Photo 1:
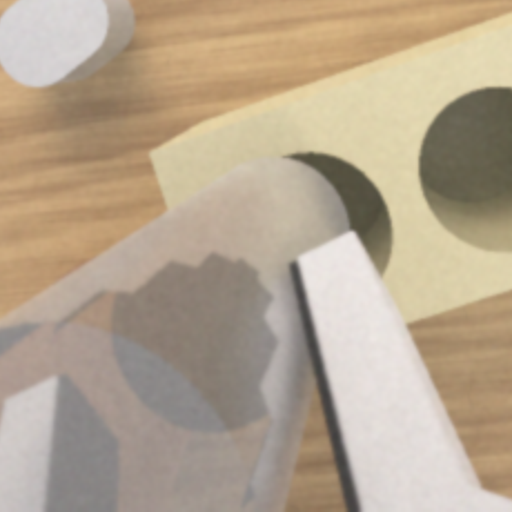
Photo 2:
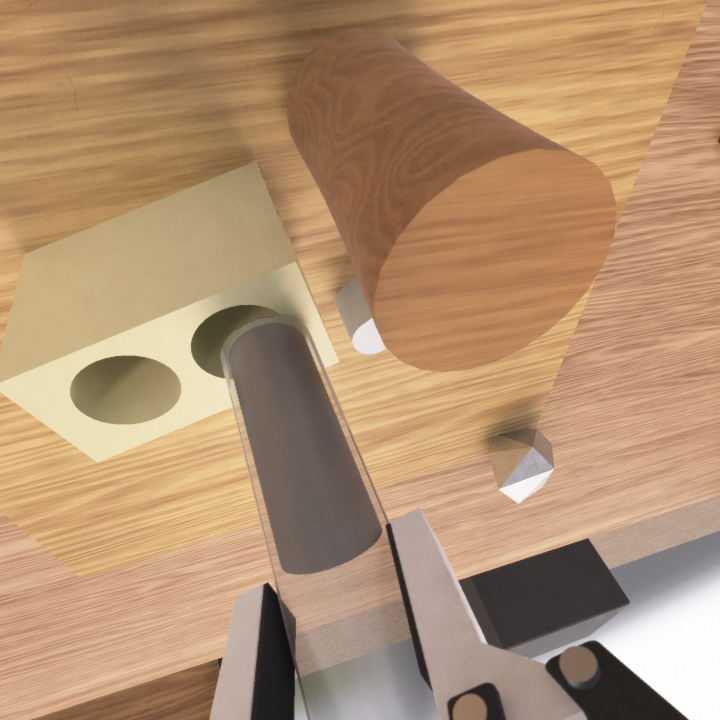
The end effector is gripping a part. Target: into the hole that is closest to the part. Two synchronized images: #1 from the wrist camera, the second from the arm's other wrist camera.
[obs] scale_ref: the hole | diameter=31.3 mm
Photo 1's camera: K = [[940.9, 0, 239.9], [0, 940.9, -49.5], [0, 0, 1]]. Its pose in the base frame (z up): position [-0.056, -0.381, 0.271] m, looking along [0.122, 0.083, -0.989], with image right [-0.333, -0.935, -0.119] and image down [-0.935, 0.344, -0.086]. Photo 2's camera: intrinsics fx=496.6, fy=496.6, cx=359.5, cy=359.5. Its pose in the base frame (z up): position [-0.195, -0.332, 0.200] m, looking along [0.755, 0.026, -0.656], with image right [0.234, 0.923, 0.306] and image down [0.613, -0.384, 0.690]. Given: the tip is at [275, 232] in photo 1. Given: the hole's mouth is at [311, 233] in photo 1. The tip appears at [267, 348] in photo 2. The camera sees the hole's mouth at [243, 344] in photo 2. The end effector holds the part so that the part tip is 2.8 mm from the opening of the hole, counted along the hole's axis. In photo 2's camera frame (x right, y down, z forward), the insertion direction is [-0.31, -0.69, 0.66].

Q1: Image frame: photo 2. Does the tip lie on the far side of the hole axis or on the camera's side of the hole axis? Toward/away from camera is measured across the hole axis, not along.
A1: far side

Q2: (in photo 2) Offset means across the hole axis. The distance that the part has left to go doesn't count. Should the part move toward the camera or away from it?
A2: toward

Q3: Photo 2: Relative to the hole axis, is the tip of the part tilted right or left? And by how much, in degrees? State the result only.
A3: left, 2°

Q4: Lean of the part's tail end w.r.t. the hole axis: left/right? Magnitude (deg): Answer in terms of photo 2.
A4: right, 2°

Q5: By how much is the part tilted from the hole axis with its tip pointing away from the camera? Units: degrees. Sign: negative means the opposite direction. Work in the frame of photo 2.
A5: -2

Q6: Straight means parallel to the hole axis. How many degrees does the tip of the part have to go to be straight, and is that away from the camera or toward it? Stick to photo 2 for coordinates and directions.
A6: 2°, away from the camera

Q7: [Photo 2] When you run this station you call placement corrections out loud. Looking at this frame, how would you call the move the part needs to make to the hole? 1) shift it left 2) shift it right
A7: 1

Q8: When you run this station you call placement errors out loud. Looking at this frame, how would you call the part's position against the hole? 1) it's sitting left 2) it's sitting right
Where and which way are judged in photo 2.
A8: 2
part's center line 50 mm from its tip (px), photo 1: [230, 295]
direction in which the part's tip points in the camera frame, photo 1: [0.16, 0.12, 0.98]
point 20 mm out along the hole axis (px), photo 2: [254, 391]
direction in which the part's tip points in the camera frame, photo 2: [-0.34, -0.71, 0.62]
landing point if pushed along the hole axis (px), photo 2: [265, 342]
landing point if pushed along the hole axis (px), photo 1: [276, 229]

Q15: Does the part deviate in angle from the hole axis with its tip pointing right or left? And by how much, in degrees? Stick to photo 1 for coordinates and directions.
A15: right, 2°
